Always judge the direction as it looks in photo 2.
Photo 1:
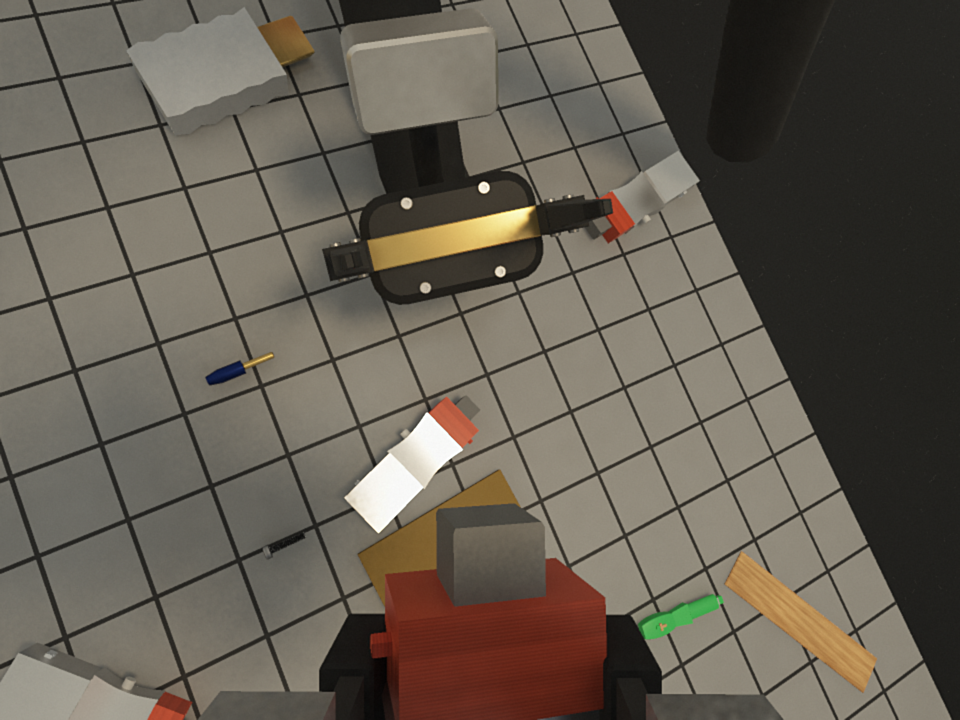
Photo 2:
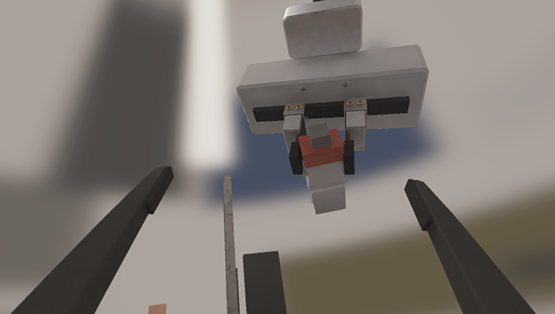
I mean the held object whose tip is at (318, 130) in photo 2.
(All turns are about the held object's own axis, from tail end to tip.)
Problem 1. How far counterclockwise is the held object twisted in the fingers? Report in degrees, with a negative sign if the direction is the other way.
15.3
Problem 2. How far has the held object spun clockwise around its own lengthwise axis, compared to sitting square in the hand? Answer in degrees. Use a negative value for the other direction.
-15.3
